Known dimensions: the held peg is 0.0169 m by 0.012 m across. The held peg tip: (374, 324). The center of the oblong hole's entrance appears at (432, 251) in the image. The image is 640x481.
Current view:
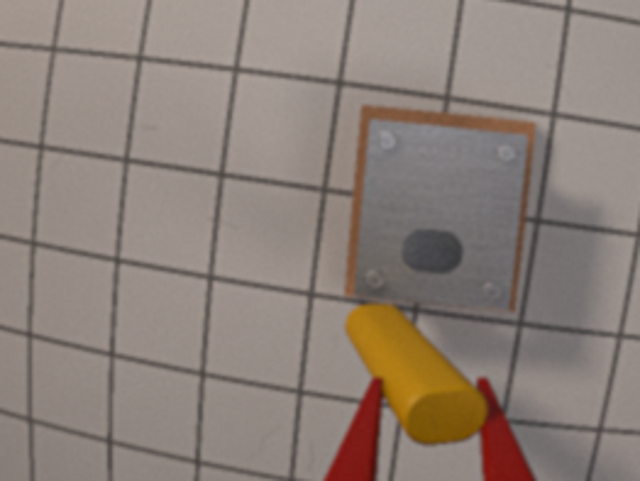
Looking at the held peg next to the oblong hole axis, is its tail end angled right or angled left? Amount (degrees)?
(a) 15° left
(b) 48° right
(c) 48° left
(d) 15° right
d

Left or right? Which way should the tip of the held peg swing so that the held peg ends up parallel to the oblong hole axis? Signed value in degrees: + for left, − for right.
-15

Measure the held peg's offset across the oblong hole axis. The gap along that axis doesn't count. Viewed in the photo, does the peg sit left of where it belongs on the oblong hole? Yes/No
Yes

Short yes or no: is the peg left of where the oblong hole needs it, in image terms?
Yes

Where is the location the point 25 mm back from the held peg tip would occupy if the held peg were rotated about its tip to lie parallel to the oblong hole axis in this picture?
(367, 350)

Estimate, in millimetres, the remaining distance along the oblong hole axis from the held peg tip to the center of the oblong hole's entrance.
Can't tell exactly when looking along the axis: about 0 to 16 mm. A side view would help.

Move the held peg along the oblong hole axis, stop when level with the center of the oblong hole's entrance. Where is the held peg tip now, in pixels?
(376, 318)

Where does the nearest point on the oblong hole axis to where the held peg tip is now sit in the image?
(432, 255)

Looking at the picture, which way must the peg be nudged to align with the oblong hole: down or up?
Up

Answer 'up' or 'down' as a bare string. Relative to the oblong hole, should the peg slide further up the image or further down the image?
up

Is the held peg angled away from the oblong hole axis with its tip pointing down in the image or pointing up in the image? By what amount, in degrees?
up, 1°

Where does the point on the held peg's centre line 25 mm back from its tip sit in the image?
(394, 350)

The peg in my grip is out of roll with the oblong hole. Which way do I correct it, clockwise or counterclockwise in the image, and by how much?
Clockwise, by 6°.

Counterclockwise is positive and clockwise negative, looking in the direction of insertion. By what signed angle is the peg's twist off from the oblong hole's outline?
+6°

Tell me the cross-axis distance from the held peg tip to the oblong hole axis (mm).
25 mm
